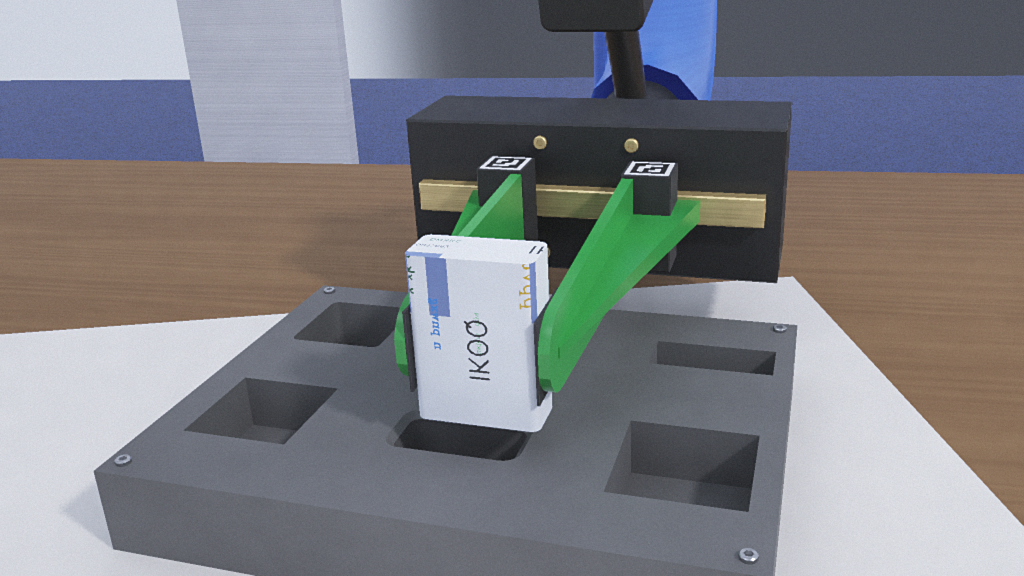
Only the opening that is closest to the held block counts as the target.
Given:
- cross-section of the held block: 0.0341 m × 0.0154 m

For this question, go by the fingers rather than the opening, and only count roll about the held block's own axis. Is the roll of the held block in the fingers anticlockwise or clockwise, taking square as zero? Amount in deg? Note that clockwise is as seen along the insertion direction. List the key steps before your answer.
Across its leading end, its midline runs from [428, 404] to [546, 418]
Square in the fingers, that would run from [428, 404] to [546, 418]
So it's rolled about 0°
Answer: 0°
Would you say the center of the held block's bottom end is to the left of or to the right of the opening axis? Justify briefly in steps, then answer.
Leading end at [486, 411], opening at [459, 433]
Gap along the axis ≈ 8.1 mm
Pushed straight in, it lands at [488, 437]
Its miss has a component of 27.8 px to the right
Scale that way ≈ 3.63 px/mm
Offset = 27.8 / 3.63 = 7.7 mm
Answer: Right
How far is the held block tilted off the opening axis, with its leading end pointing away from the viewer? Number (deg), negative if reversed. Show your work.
If it were straight, the held block would be seen about 60° from end-on
It's seen about 60° from end-on
Its upper end leans 60 - 60 = 0°
Answer: 0
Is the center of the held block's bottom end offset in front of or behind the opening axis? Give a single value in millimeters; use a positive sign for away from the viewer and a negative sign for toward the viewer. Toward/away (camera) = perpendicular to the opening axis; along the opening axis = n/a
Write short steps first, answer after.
Leading end at [486, 411], opening at [459, 433]
Gap along the axis ≈ 8.1 mm
Pushed straight in, it lands at [488, 437]
Its miss has a component of 5.4 px toward the viewer
Scale that way ≈ 1.9 px/mm
Offset = 5.4 / 1.9 = 2.8 mm
Answer: -2.8
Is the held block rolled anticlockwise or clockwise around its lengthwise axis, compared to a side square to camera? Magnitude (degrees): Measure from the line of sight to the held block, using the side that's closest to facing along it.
20° clockwise
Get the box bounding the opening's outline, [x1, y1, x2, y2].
[389, 411, 529, 457]
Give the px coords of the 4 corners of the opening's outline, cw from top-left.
[413, 411], [529, 426], [511, 457], [389, 441]
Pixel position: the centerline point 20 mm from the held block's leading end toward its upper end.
[482, 345]
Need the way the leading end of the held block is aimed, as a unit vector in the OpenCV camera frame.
[0.04, 0.92, 0.39]
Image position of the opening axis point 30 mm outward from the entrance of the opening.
[452, 336]
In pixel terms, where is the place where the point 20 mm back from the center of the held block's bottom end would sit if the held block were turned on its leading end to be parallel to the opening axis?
[482, 345]
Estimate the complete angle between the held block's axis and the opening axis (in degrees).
0
